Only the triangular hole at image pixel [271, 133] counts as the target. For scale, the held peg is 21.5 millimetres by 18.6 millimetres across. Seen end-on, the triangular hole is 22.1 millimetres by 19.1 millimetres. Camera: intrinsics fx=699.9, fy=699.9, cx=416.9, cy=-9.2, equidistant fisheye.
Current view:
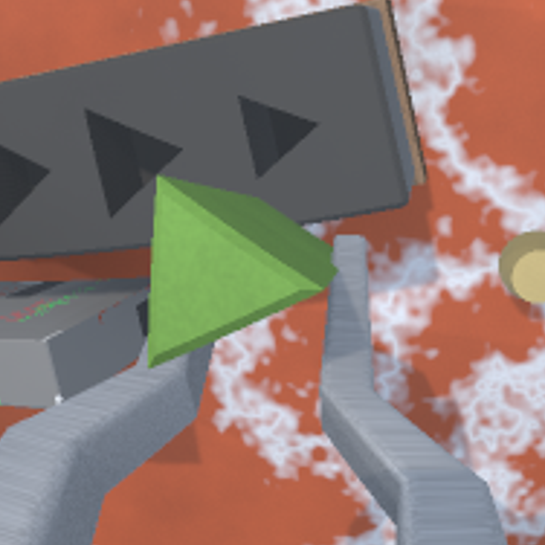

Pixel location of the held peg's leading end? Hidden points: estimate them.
[286, 252]

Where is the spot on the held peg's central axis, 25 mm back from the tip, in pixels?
[267, 259]

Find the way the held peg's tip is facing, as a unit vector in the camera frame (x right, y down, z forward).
[-0.06, 0.32, 0.95]

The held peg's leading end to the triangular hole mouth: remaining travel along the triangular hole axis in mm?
Hard to tell from this far: roughly 22 to 41 mm. A closer look would settle it.

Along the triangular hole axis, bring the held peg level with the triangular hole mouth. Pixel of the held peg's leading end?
[319, 206]

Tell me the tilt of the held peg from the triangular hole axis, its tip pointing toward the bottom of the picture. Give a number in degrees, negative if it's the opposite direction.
16

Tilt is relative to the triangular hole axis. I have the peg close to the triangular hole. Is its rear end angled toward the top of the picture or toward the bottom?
Top

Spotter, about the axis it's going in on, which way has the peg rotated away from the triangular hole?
Clockwise

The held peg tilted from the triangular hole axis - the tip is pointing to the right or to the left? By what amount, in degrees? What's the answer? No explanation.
left, 6°

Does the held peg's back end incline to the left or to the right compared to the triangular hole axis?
right

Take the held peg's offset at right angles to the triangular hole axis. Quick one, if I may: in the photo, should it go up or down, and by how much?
Up, 18.3 mm
